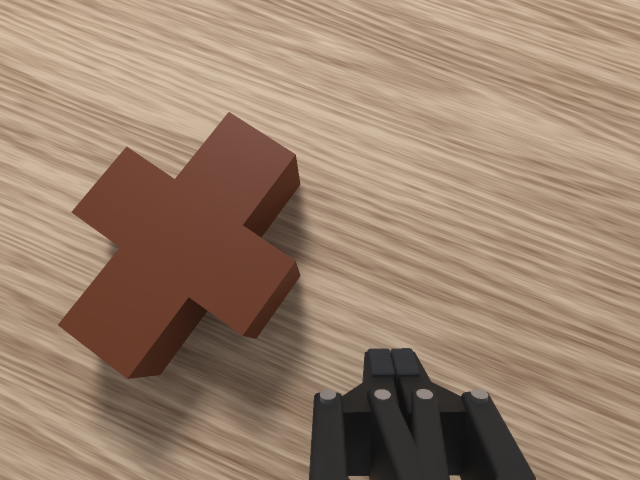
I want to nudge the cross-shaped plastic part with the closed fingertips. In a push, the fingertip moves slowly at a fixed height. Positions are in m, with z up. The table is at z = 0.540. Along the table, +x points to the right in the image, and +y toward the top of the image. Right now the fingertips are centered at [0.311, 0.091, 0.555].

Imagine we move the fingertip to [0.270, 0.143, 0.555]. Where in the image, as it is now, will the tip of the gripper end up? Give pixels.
[273, 231]

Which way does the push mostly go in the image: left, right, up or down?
up

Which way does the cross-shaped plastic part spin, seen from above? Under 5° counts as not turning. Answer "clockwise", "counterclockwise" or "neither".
counterclockwise
